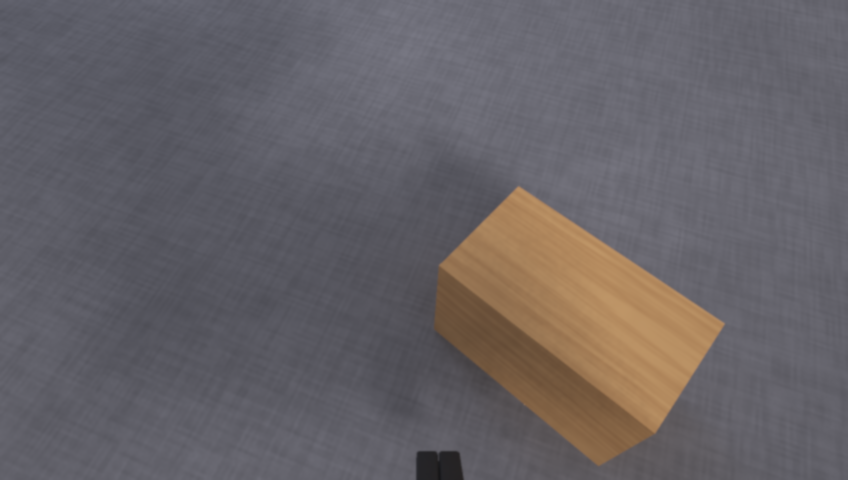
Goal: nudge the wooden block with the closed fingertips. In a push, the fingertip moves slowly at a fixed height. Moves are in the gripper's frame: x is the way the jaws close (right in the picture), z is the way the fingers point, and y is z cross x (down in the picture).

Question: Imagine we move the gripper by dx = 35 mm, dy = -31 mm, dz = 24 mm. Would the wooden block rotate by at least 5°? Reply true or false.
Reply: false

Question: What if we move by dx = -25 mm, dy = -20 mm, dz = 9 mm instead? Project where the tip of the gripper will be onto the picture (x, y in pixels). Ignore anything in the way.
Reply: (344, 385)
